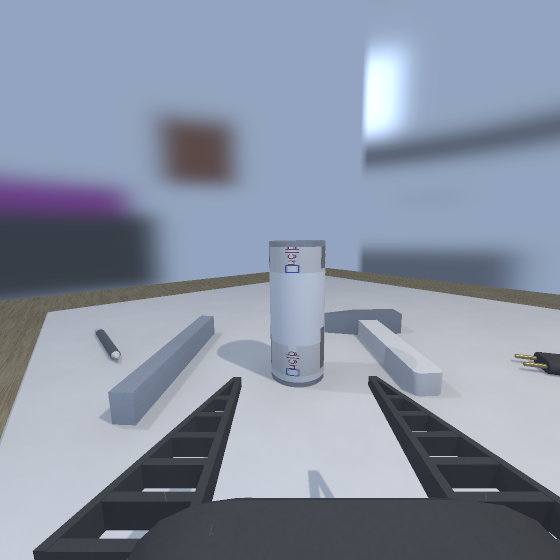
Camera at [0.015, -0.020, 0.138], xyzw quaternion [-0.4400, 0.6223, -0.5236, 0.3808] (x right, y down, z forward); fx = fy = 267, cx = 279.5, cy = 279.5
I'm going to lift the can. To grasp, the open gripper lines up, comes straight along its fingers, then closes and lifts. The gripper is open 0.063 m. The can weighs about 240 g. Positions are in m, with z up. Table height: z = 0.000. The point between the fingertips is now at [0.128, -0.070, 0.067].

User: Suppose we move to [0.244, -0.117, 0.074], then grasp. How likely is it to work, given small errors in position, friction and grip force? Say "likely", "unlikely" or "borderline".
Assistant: likely

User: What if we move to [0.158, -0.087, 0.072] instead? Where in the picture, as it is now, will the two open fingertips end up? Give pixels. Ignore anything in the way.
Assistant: [259, 344] and [361, 343]

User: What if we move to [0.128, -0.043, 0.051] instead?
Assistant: [185, 422] and [318, 422]

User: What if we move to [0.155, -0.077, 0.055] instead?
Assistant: [245, 375] and [349, 374]

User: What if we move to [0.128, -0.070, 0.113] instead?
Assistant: [238, 291] and [372, 289]

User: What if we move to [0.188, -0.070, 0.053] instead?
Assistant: [226, 357] and [314, 356]

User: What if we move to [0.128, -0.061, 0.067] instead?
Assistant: [222, 385] and [351, 384]

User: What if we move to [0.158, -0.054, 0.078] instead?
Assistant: [202, 342] and [311, 341]
